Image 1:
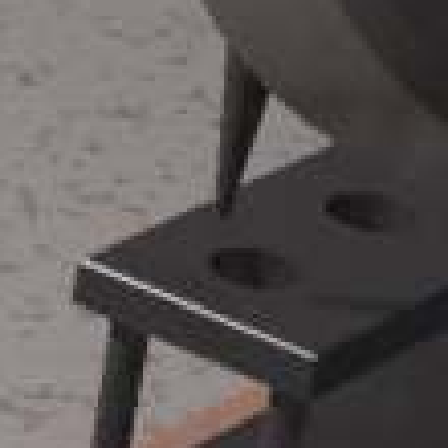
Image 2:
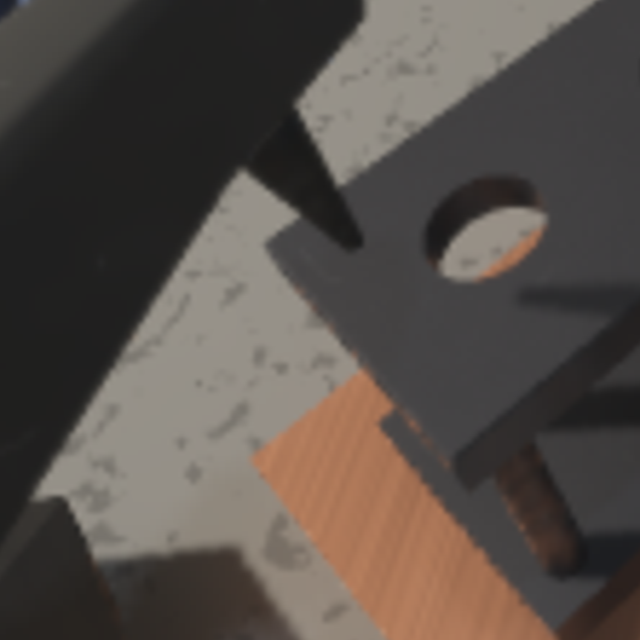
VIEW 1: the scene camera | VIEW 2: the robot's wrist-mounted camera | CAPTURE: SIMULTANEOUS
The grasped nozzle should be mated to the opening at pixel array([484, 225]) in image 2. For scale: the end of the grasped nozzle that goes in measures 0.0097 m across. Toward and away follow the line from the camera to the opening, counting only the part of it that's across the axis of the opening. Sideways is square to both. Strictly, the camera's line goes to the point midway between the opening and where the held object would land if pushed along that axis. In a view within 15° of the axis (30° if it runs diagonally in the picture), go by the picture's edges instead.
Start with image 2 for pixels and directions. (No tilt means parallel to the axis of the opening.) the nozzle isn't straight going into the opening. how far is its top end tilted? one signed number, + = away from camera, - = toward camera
-6°
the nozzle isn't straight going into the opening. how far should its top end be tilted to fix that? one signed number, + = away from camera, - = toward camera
+6°
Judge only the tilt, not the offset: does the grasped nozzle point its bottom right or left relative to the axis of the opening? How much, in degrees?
5° right
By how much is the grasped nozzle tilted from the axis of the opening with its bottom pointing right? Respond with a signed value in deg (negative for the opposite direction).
5
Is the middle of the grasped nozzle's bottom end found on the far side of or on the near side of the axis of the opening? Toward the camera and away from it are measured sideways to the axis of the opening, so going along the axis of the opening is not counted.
Near side
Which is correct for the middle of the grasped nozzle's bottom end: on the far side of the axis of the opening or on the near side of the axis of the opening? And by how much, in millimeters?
2.3 mm to the near side
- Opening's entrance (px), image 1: [256, 268]
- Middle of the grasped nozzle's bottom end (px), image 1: [221, 213]
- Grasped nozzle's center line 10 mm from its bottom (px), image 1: [235, 143]
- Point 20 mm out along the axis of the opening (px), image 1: [281, 120]
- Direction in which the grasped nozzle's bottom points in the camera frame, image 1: [-0.11, 0.84, 0.52]
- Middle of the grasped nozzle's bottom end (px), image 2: [353, 242]
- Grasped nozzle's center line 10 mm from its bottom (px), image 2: [313, 193]
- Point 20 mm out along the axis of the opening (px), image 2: [426, 105]
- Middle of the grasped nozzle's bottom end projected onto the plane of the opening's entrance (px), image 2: [388, 302]
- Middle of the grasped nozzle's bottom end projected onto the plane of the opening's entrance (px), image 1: [208, 292]
